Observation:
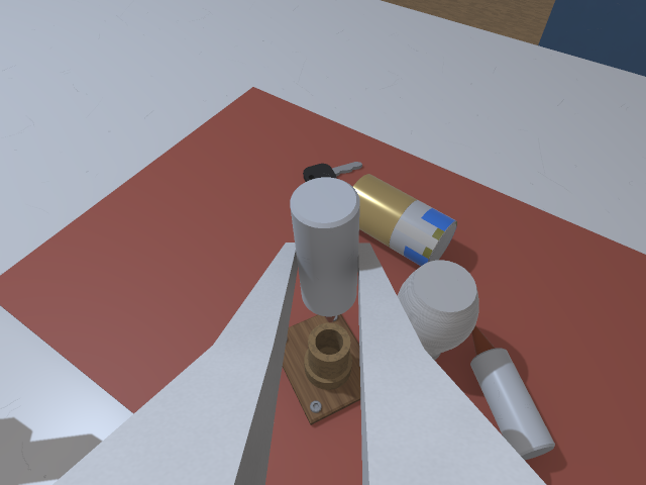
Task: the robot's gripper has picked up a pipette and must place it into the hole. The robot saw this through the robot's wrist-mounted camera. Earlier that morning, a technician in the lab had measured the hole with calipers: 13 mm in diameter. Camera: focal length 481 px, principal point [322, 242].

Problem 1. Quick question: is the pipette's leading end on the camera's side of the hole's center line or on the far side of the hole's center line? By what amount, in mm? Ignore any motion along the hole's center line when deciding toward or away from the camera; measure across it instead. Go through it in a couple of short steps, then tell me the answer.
Bottom at [330, 320], hole at [329, 341]
Gap along the axis ≈ 40.2 mm
Pushed straight in, it lands at [328, 365]
Its miss has a component of 23.3 px towards the camera
Scale that way ≈ 2.04 px/mm
Offset = 23.3 / 2.04 = 11.4 mm
Final answer: camera's side, 11.4 mm

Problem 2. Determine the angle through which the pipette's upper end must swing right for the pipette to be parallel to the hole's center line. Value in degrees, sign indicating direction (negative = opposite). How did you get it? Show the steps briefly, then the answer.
Bottom at [330, 320]
50 mm back along its center line: [326, 237]
If it were straight, that would be at [334, 236]
The difference has a component of 8.2 px left
At about 3.33 px/mm, that's 8.2 / 3.33 = 2.5 mm
Its upper end leans asin(2.5 / 50) = 3° that way, so its bottom points right
Final answer: 3

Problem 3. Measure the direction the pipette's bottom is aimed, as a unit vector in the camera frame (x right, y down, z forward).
[0.04, 0.62, 0.78]
